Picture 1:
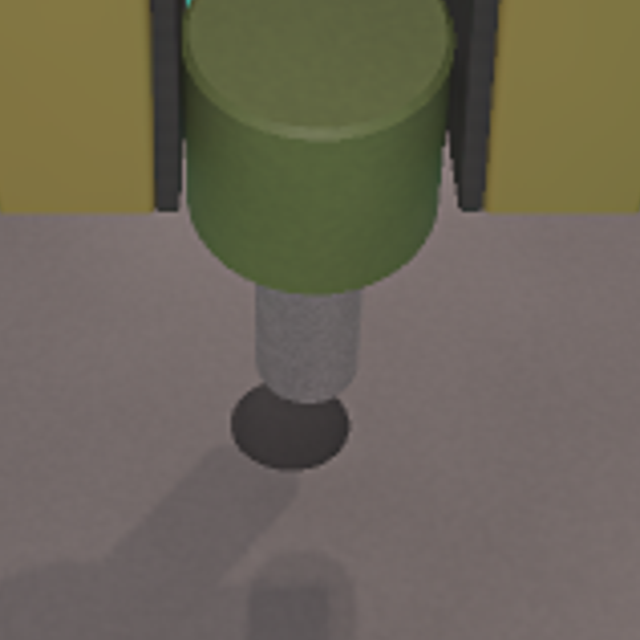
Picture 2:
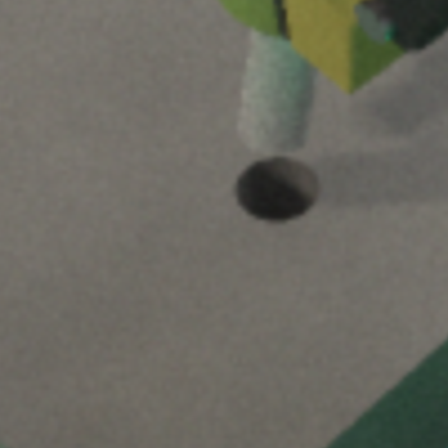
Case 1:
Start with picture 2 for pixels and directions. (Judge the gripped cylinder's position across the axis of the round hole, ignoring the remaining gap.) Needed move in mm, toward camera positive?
1 mm
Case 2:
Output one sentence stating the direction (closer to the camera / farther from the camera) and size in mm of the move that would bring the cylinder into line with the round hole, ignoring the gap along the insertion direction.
Move it 1 mm closer to the camera.
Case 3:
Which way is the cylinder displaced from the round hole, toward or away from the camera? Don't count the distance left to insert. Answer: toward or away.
away
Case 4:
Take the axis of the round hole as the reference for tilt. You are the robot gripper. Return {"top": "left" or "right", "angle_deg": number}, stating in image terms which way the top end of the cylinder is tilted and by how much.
{"top": "right", "angle_deg": 7}
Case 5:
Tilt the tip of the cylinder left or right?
Right
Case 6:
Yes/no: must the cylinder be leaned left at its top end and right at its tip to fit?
yes
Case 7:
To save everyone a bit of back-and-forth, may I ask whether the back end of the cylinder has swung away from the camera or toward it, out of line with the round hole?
Away
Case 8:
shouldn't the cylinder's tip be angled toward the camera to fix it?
no
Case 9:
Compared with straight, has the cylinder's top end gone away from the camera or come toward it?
Away
